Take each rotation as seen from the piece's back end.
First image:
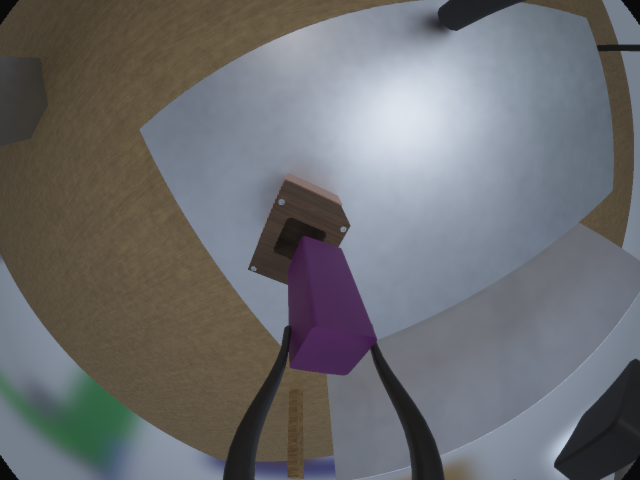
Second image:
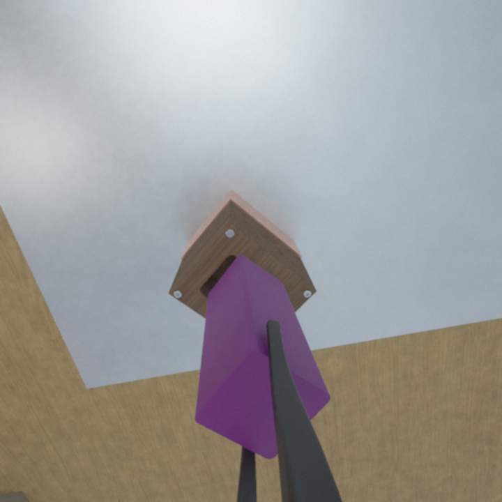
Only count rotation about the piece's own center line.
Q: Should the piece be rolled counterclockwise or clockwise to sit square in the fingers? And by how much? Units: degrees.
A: 26° counterclockwise
